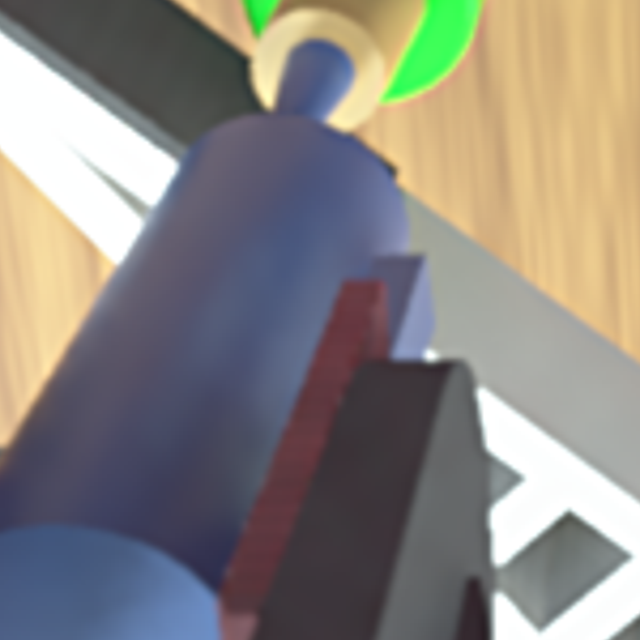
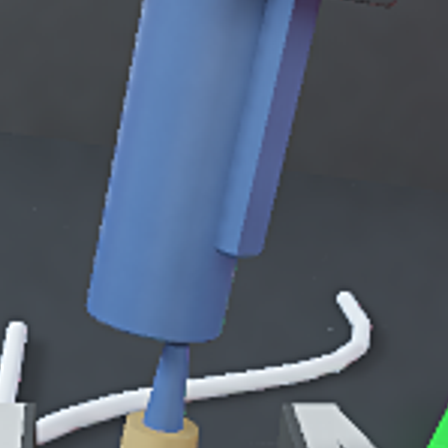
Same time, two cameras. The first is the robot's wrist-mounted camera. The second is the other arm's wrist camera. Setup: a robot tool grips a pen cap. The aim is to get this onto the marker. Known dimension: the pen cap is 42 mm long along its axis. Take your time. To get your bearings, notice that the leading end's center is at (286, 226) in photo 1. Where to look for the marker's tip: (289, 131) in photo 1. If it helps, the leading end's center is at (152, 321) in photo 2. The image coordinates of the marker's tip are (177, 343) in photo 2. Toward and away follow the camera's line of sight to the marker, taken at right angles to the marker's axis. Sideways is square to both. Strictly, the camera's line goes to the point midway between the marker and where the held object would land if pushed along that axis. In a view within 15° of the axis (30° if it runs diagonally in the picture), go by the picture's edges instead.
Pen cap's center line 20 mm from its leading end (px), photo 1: (204, 402)
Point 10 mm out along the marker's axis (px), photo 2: (196, 242)
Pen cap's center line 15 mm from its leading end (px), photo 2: (186, 161)
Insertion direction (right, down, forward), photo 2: [-0.14, 0.93, 0.35]
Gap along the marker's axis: 2.7 mm
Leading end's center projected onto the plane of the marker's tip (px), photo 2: (148, 348)
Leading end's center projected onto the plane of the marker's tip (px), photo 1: (296, 205)
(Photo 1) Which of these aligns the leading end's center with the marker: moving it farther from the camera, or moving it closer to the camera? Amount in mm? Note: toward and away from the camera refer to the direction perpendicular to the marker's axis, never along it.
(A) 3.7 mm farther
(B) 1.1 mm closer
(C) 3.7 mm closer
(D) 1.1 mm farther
C
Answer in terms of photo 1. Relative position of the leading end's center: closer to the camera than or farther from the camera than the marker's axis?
Farther
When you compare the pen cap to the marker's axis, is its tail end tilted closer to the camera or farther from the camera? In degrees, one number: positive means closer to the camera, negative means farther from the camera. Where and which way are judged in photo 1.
2
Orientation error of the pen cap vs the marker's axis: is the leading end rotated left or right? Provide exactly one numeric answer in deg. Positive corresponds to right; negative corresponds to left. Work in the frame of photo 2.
-2
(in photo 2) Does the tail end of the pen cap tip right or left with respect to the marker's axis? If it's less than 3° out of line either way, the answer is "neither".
neither
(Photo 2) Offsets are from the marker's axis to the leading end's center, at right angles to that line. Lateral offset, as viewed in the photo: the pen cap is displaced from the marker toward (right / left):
Left
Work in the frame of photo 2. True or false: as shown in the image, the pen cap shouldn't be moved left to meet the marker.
True
